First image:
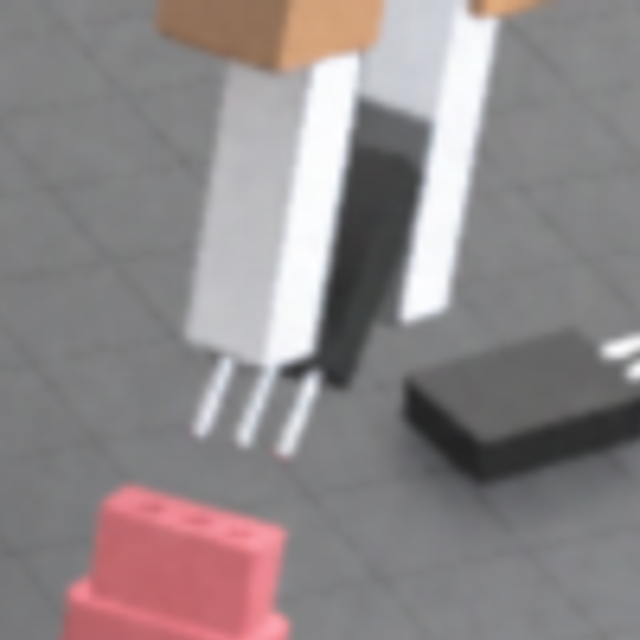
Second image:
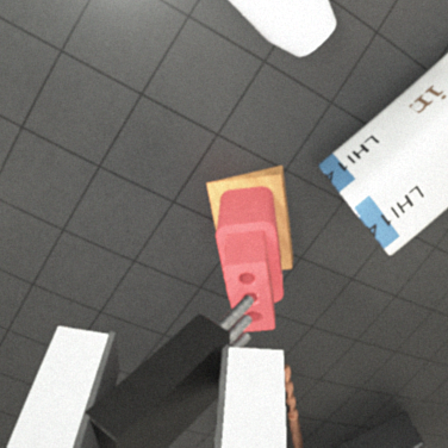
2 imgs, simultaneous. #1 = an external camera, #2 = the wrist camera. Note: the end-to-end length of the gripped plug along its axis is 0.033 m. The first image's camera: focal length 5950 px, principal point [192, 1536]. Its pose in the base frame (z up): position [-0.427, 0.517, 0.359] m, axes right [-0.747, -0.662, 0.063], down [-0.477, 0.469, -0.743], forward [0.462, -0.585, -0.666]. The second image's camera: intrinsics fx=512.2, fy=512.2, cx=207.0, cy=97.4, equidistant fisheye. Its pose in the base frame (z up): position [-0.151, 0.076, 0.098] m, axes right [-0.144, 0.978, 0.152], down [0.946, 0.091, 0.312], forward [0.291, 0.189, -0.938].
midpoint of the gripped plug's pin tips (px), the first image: [239, 446]
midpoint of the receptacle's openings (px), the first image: [192, 518]
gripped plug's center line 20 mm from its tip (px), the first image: [306, 268]
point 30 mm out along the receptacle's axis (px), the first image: [238, 240]
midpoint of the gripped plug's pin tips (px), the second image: [247, 318]
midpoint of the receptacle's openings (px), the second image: [250, 299]
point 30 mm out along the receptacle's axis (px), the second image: [246, 431]
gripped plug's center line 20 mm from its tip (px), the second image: [169, 395]
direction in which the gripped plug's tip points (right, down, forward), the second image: [0.63, -0.35, 0.70]
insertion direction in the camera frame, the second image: [0.08, -0.35, 0.93]
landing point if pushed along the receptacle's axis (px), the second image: [248, 284]
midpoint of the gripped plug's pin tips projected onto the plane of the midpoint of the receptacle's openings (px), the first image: [225, 528]
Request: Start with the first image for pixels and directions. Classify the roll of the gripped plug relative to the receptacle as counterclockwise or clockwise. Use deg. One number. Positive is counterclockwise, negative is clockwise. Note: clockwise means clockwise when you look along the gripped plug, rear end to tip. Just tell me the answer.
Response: -12
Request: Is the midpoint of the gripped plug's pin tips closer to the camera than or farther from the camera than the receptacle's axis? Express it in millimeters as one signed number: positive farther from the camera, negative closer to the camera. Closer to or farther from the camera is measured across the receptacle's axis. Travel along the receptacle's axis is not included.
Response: -1.3
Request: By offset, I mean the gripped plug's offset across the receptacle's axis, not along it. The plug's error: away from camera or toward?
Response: Toward the camera.
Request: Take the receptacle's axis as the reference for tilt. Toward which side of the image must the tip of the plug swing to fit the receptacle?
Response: Right
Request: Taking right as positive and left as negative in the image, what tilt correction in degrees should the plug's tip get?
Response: 11°
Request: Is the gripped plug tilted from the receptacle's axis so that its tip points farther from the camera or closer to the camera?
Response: closer
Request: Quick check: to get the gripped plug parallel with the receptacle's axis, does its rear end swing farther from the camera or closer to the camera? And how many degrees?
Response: 33 deg closer
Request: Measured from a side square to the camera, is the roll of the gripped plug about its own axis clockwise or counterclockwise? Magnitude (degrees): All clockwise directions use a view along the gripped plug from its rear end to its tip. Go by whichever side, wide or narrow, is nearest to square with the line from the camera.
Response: 30 deg clockwise
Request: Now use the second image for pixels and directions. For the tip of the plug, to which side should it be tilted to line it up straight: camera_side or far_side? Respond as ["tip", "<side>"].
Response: ["tip", "far_side"]
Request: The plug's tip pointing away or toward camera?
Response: toward
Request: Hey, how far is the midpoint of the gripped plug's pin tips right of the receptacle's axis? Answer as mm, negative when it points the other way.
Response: -0.4
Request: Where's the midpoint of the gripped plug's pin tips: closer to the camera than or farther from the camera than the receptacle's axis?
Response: closer
